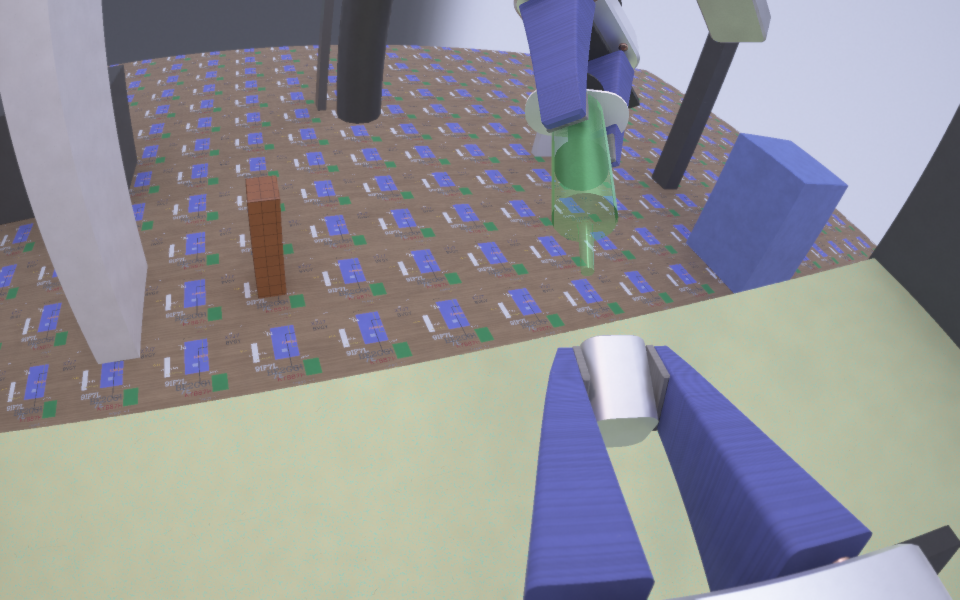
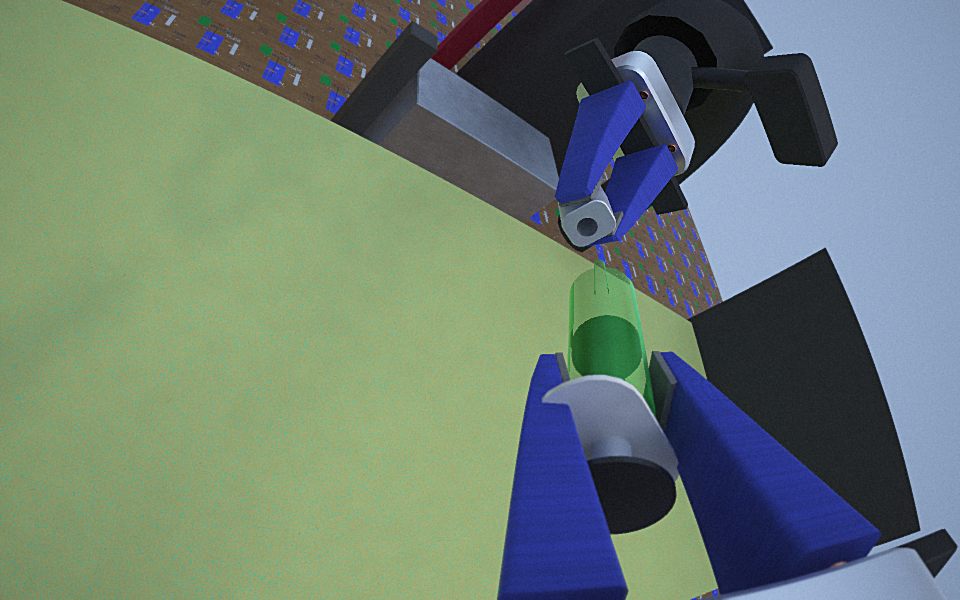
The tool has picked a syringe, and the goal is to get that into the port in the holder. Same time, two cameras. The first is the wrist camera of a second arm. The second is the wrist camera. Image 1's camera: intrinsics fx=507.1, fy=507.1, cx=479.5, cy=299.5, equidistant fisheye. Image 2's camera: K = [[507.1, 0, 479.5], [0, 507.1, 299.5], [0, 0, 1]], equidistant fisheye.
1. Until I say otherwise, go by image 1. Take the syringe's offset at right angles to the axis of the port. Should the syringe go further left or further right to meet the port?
right
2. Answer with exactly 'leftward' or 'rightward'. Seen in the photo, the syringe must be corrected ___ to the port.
rightward
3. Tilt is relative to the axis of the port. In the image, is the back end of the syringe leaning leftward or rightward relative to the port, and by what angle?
Rightward, 5.0°
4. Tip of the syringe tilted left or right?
Left
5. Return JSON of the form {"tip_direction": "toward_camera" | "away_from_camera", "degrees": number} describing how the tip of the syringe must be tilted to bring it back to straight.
{"tip_direction": "away_from_camera", "degrees": 3.9}
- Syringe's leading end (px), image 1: [587, 271]
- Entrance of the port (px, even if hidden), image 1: [603, 357]
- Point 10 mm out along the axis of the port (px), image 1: [599, 326]
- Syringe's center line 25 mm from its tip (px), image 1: [584, 215]
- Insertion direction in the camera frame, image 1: [0.00, 0.82, -0.57]
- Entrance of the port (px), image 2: [587, 227]
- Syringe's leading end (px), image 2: [599, 264]
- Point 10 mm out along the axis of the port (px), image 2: [590, 238]
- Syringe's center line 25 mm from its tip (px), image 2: [602, 298]
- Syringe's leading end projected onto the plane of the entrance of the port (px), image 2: [590, 228]
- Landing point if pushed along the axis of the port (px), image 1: [600, 355]
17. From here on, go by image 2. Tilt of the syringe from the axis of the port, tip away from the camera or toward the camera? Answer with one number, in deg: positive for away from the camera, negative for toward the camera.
+5.0
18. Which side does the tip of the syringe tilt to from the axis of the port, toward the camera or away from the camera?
Away
